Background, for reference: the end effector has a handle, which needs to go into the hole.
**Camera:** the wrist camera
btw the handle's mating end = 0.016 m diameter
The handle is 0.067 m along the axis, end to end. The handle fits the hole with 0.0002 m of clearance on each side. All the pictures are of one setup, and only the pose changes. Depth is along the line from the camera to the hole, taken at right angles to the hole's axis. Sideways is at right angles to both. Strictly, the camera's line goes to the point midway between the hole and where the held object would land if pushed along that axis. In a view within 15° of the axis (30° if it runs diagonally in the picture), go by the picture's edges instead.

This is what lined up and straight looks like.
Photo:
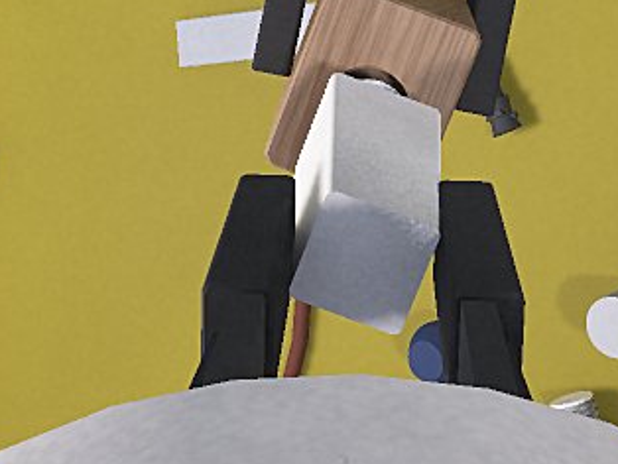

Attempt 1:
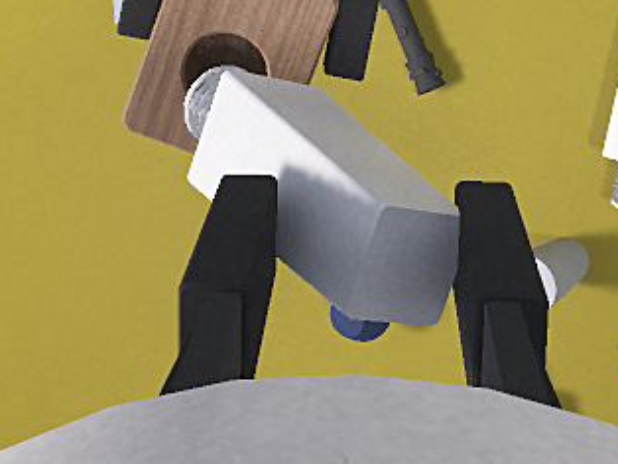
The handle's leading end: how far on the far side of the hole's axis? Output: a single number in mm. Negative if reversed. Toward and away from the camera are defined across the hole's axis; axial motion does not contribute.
+2
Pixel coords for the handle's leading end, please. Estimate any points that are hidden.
(221, 103)
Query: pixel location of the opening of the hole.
(225, 74)
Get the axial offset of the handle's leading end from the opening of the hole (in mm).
10

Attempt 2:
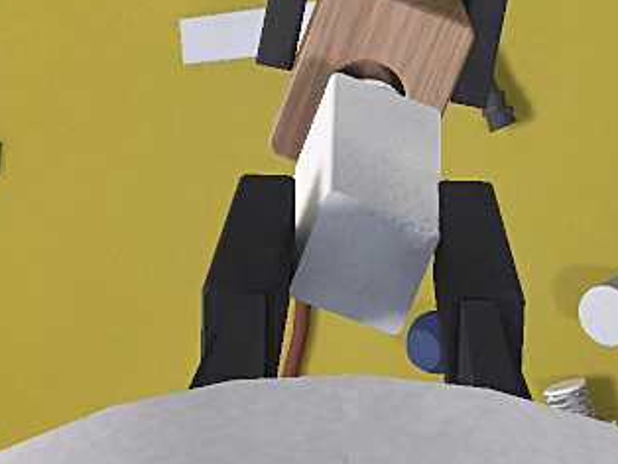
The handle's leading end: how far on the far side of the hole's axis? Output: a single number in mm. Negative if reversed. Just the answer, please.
-2
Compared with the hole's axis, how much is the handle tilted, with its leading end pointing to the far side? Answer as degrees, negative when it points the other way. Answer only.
0
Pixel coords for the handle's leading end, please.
(368, 116)
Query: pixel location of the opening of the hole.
(367, 100)
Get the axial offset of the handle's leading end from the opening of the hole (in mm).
17
